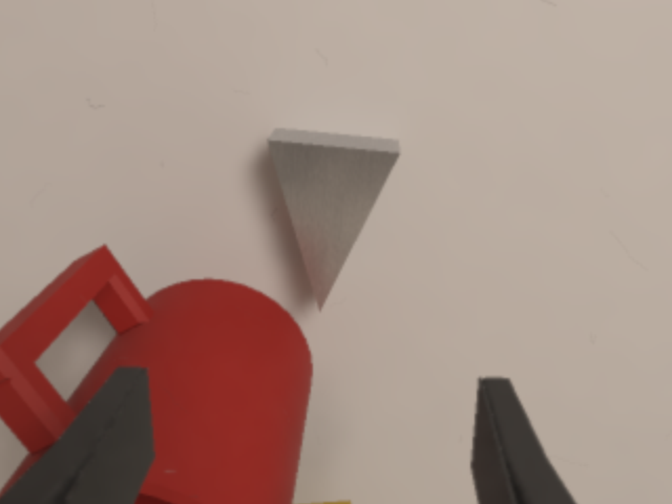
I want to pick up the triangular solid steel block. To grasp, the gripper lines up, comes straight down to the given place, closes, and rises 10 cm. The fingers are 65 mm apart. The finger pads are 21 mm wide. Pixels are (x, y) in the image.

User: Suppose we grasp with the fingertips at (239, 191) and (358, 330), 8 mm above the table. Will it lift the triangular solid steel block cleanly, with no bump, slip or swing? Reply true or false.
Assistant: true
